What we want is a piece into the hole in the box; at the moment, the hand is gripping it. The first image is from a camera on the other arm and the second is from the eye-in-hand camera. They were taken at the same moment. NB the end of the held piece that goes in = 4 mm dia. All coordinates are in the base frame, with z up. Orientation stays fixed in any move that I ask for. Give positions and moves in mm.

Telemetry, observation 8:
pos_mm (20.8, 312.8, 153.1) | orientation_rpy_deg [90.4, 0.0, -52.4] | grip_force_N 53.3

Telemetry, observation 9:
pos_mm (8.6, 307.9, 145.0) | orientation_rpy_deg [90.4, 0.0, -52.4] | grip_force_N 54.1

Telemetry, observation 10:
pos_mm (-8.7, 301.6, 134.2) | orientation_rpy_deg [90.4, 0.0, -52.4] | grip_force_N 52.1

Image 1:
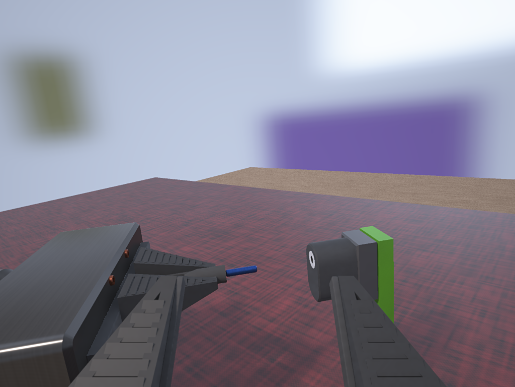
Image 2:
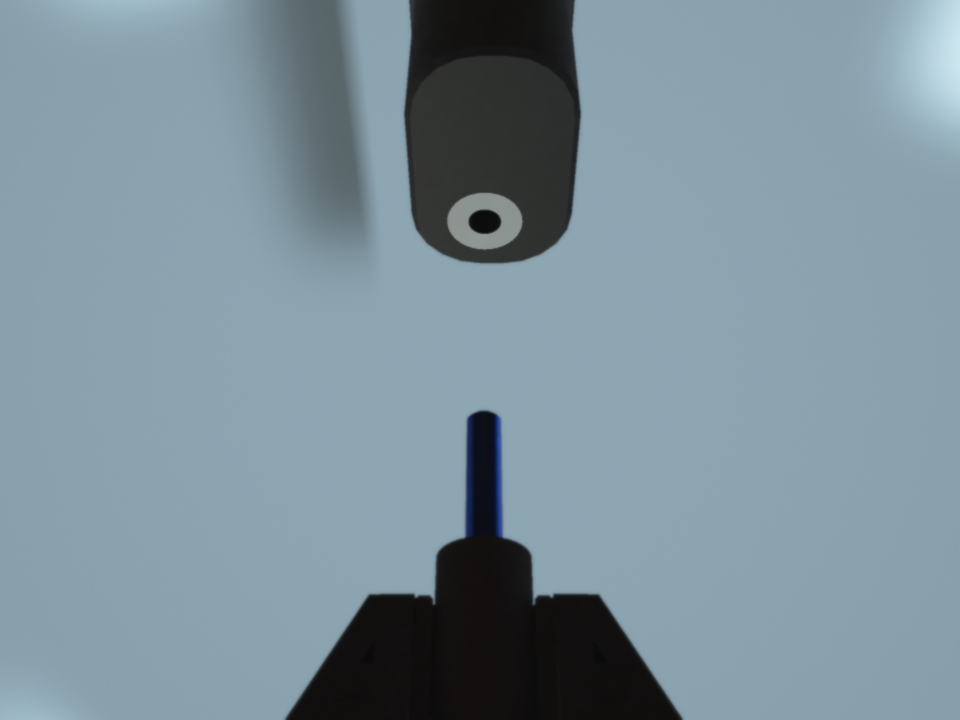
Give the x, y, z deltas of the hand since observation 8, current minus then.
(-29.5, -11.2, -18.9)
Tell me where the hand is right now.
(-8.7, 301.6, 134.2)
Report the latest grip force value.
52.1 N
